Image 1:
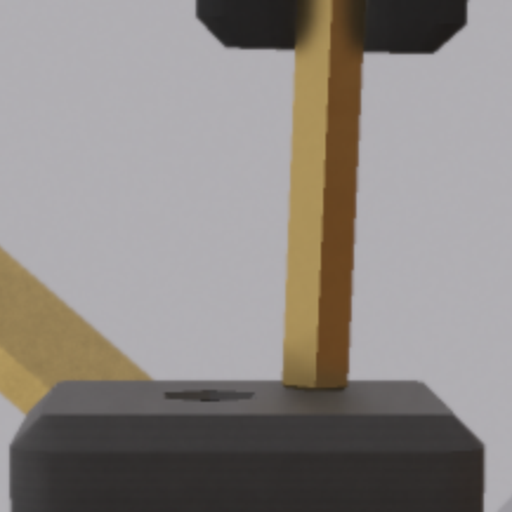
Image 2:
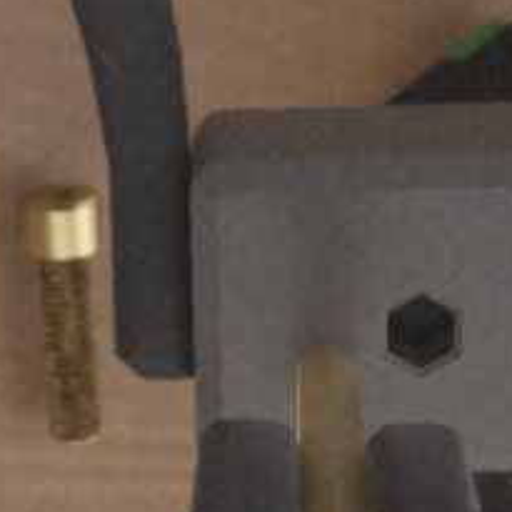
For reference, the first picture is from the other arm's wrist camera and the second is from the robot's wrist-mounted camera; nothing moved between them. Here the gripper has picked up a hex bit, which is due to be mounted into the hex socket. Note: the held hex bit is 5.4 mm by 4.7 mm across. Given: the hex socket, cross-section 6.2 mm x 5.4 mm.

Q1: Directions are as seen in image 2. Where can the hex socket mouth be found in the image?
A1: (421, 333)
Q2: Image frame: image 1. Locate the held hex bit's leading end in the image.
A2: (314, 387)
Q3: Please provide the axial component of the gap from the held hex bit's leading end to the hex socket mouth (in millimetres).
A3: 0 mm
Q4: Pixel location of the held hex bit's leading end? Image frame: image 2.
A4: (326, 375)
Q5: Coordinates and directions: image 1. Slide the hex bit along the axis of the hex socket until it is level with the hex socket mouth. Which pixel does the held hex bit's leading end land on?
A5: (314, 390)
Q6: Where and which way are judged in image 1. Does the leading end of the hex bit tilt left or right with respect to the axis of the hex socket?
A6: Left
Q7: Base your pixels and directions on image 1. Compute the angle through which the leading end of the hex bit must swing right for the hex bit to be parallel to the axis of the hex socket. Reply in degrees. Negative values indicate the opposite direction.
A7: 2
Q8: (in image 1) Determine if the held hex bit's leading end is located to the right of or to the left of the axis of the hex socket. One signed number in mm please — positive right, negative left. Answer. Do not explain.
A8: 7
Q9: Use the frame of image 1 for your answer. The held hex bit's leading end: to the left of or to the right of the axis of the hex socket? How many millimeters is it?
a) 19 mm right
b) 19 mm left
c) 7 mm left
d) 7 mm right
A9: d
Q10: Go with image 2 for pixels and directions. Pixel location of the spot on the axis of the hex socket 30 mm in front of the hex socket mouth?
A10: (456, 453)
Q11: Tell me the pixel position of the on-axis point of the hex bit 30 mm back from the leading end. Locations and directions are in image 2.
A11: (332, 494)
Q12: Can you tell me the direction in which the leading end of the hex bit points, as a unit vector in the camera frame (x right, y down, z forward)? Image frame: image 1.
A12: [-0.03, 0.98, 0.20]
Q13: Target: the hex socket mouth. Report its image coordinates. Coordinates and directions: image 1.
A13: (209, 395)
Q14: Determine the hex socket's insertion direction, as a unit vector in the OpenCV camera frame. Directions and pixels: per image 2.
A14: [0.00, -0.32, 0.95]
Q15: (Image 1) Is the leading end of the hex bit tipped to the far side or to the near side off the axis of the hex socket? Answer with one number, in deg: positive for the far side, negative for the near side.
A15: 1
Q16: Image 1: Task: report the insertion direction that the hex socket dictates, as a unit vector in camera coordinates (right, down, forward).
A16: [0.00, 0.98, 0.18]
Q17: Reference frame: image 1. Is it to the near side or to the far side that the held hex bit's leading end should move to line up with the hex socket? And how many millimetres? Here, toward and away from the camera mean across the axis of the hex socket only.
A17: Near side, 3 mm
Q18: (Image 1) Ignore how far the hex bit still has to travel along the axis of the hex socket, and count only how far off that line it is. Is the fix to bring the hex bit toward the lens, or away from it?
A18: Toward the lens, 3 mm.
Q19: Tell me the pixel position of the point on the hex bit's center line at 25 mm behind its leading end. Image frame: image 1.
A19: (329, 30)
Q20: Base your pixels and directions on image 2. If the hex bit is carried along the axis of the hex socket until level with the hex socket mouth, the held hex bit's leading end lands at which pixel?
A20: (326, 374)
